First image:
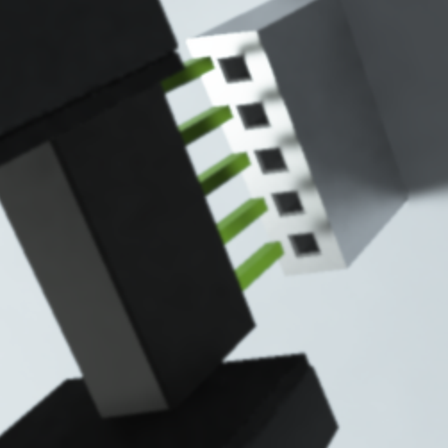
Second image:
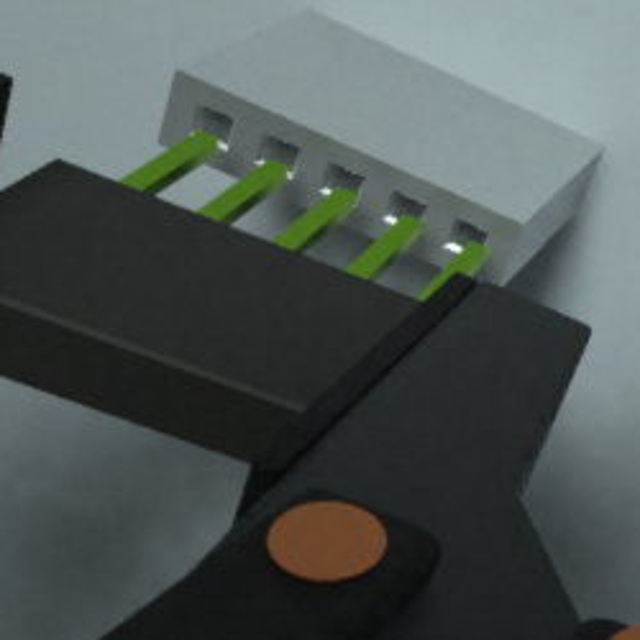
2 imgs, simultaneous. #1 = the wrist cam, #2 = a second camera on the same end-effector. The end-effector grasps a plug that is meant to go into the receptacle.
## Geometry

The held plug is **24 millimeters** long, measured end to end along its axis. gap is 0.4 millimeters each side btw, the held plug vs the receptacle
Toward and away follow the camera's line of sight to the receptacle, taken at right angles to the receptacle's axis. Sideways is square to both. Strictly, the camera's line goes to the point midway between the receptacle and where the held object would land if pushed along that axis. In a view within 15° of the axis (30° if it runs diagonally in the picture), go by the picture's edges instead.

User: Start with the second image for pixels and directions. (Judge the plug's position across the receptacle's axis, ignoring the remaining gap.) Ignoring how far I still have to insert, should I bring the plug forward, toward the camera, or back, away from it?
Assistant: I should bring it back.
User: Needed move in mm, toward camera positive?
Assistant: -1.6 mm
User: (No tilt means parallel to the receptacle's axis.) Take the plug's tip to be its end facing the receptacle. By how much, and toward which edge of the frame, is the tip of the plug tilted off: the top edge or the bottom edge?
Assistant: 3.5° toward the top edge
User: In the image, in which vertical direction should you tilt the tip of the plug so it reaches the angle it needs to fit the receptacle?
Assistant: Down
